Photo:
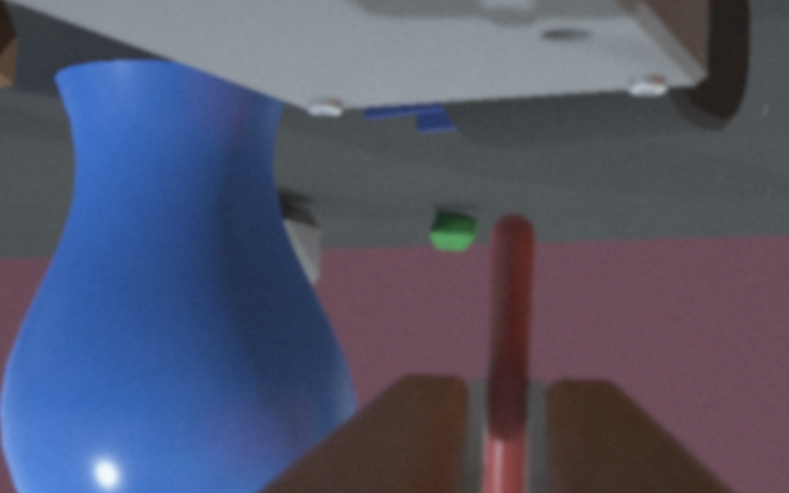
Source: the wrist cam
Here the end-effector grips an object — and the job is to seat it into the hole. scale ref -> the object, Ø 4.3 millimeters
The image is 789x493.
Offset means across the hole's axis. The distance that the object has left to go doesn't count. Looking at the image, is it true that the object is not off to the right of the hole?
Yes
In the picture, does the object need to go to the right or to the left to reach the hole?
It needs to go to the right.
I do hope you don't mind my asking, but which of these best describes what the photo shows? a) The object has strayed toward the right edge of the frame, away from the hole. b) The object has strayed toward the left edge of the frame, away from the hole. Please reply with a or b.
b
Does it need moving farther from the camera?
No.
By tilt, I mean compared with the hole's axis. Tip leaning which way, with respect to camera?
Toward the camera.
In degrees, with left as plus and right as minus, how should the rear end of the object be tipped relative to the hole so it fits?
-3°
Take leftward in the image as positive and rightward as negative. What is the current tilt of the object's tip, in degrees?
-3°
